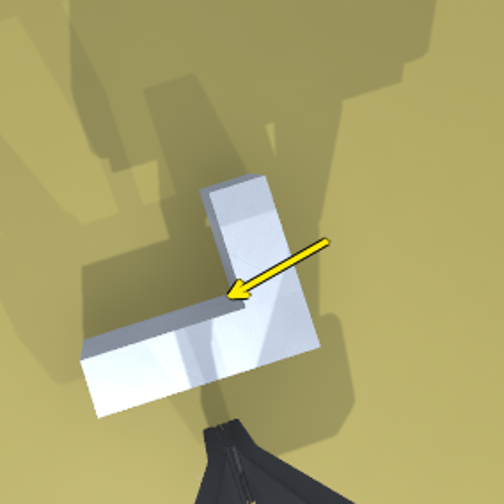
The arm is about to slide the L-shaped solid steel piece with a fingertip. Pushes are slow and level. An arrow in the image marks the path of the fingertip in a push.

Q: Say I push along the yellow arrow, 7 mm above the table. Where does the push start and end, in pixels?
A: From [326, 241] to [231, 295]

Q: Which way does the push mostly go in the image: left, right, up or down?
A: left

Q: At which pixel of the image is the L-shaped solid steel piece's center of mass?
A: [213, 306]

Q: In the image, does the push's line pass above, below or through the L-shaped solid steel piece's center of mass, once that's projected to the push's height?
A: Through it

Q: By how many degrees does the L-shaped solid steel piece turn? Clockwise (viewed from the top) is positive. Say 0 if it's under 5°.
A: 0
